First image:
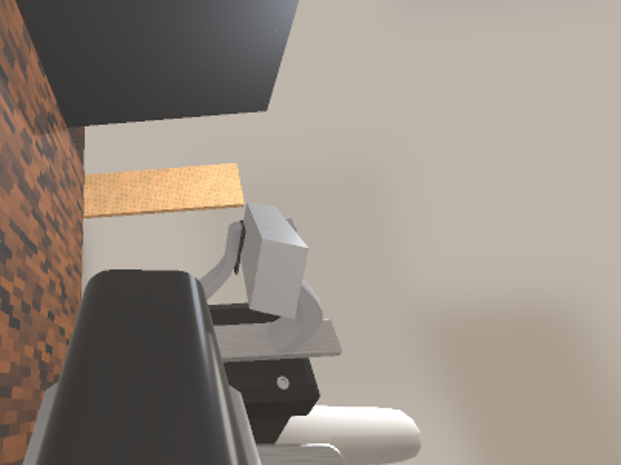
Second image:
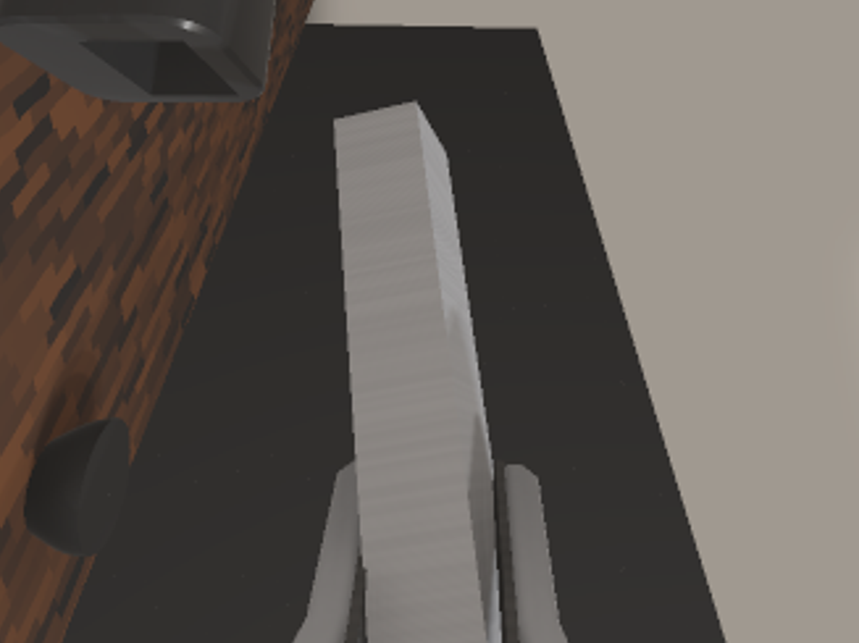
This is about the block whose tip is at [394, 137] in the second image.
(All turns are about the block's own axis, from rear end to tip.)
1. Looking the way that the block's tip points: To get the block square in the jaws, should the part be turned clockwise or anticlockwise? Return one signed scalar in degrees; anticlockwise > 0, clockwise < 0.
-13
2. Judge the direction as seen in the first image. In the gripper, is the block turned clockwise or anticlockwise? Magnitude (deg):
13° clockwise
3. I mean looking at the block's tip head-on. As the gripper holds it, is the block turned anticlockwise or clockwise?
clockwise
